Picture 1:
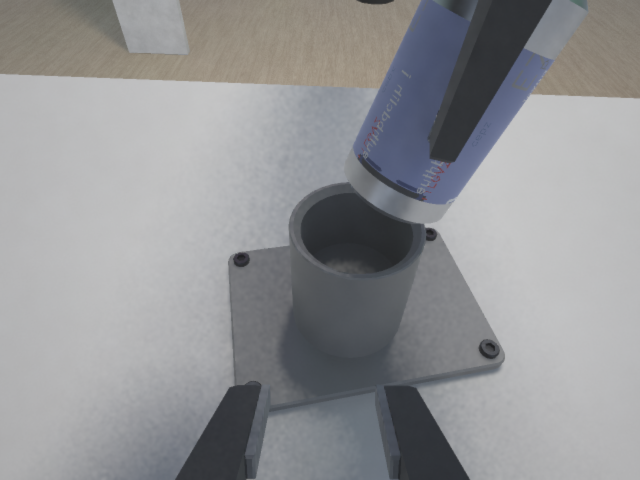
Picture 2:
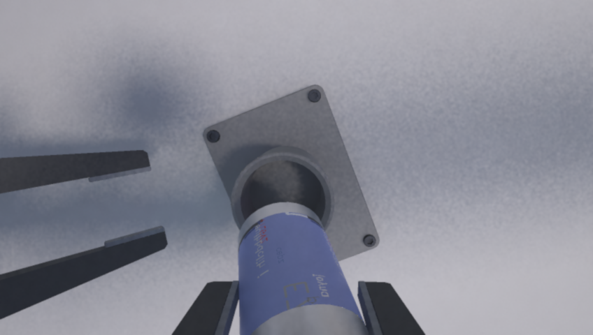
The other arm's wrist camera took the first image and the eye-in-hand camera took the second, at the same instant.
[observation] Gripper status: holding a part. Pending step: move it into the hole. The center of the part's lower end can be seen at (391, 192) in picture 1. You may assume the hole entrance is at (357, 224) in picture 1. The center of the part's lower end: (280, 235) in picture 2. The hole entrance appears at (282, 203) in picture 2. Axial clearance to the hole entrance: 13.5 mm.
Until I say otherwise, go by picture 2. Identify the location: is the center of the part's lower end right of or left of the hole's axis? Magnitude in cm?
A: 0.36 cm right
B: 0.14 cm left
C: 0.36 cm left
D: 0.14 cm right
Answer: D

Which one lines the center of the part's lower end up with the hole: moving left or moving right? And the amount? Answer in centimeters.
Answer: Left, 0.14 cm

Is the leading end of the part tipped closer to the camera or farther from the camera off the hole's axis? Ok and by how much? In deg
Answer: Closer, 16.3°

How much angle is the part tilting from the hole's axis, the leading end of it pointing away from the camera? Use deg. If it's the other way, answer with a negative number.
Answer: -16.3

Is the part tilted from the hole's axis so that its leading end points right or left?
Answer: Left

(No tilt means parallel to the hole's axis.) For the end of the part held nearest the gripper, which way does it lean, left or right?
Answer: right

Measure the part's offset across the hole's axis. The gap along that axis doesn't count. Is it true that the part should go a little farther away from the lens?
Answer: No

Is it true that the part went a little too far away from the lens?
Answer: Yes

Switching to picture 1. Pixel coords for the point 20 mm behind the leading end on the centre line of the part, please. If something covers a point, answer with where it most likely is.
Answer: (431, 124)

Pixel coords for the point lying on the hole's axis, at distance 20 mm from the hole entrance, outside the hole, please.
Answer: (364, 168)

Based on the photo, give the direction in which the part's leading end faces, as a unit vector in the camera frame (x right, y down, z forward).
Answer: [-0.36, 0.72, 0.59]

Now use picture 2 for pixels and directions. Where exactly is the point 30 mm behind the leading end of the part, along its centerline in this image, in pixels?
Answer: (296, 306)

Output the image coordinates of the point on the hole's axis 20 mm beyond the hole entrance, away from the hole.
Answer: (279, 218)

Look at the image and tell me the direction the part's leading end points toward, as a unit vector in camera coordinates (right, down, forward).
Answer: [-0.18, -0.42, 0.89]

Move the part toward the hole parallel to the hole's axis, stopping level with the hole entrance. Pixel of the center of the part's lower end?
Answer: (282, 223)

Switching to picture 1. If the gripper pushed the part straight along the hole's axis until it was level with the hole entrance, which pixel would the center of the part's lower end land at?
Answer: (384, 228)

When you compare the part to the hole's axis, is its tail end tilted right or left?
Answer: Right

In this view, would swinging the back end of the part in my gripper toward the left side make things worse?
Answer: No
